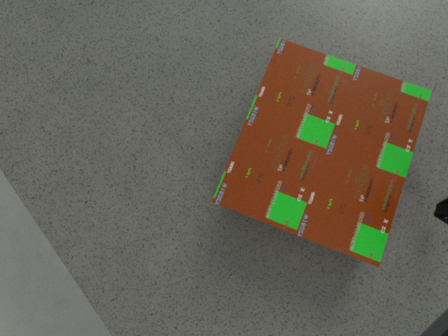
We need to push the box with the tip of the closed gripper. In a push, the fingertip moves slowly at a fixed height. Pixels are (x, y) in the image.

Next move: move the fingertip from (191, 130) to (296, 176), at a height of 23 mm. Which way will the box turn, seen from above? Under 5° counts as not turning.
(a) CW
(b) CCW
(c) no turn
b
